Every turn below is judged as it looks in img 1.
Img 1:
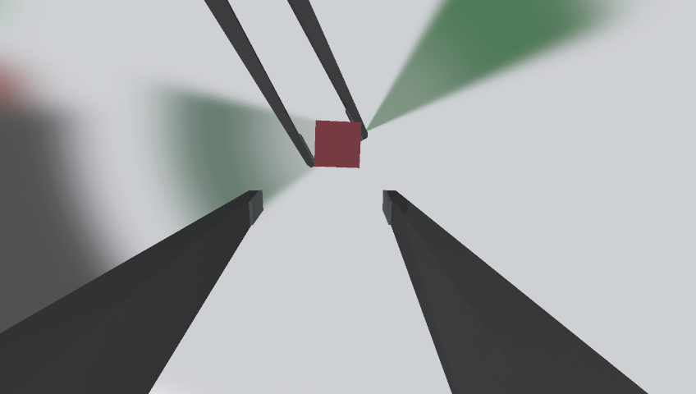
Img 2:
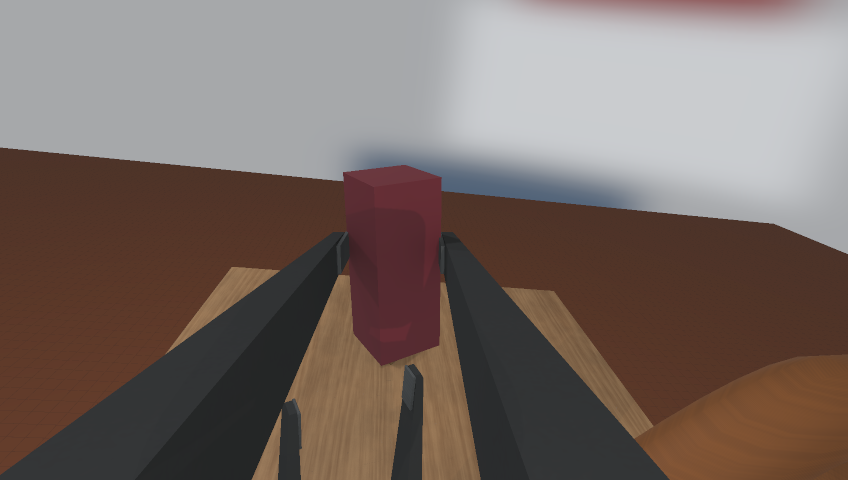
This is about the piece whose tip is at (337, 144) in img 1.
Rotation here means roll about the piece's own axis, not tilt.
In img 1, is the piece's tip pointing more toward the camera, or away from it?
Toward
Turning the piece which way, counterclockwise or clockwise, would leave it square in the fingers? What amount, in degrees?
Counterclockwise, 30.2°
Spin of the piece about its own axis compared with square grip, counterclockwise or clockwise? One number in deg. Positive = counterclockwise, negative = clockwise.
-30.2
